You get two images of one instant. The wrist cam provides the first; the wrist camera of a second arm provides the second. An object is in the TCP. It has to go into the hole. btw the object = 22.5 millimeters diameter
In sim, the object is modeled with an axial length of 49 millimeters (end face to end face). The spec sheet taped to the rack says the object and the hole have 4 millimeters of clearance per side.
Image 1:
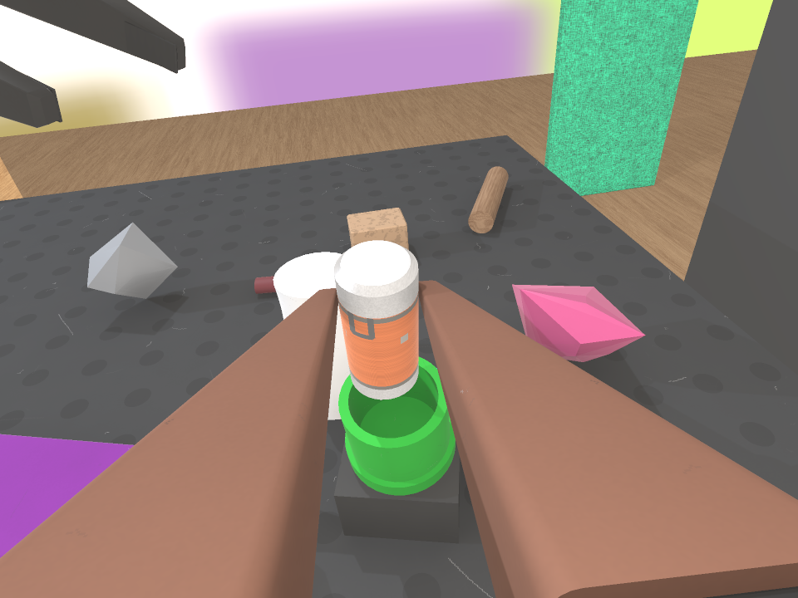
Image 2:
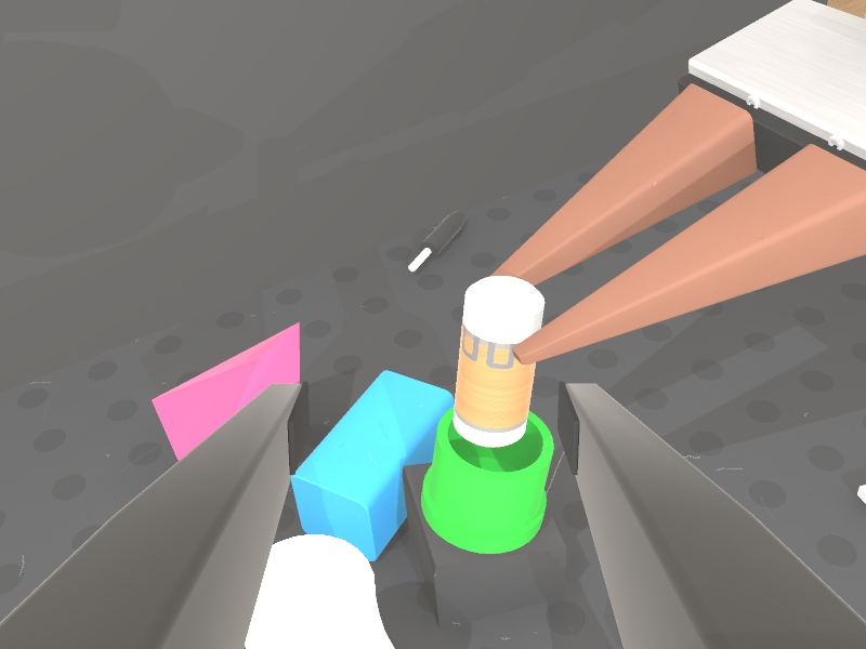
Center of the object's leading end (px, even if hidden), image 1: [384, 374]
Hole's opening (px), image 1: [393, 396]
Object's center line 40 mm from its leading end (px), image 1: [377, 286]
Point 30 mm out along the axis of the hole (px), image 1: [382, 339]
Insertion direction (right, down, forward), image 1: [0.08, 0.70, 0.71]
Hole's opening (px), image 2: [495, 437]
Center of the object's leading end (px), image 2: [488, 427]
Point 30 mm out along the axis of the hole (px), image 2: [510, 363]
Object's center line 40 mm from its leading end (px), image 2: [502, 319]
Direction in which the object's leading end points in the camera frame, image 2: [-0.06, 0.84, 0.54]
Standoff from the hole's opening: 7.0 mm
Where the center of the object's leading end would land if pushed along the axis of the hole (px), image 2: [485, 444]
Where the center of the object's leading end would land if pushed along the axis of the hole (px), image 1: [387, 386]

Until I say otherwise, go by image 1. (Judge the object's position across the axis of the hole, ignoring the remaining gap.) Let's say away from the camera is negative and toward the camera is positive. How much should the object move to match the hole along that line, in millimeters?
+4.5 mm

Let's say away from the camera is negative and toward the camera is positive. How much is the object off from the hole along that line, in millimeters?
-4.5 mm

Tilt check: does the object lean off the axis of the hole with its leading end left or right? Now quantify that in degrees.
Left, 4°

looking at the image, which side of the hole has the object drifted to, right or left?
left

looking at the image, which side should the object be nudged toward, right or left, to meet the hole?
right

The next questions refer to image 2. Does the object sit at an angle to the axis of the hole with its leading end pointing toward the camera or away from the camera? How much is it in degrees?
Toward, 3°
